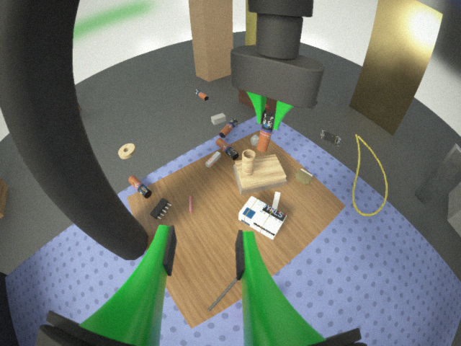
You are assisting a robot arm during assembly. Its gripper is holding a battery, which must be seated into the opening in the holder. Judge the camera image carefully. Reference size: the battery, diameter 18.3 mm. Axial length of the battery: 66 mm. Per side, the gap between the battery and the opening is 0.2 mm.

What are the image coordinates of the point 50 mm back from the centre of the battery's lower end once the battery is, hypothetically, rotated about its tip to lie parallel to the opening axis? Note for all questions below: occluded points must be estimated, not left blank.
[265, 125]

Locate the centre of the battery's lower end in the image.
[261, 148]

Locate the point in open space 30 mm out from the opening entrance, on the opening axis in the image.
[249, 140]

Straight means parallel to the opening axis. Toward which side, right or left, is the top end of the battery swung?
right

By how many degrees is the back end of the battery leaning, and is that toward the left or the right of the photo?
6°, toward the right.

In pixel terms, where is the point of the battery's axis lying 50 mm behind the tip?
[268, 122]

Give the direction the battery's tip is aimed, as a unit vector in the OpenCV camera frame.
[-0.12, 0.74, 0.66]

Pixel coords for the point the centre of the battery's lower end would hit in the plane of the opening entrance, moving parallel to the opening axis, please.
[261, 151]

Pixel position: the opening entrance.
[248, 154]

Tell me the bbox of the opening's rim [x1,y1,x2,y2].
[243, 150, 254, 158]

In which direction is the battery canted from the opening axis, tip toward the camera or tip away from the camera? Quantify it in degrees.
toward, 11°

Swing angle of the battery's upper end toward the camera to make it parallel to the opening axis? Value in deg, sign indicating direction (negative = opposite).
+11

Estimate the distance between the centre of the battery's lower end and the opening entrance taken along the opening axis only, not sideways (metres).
0.006 m

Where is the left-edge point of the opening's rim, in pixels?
[243, 153]

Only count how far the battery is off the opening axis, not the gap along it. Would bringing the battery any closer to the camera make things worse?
No

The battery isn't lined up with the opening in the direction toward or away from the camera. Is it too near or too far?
Too far
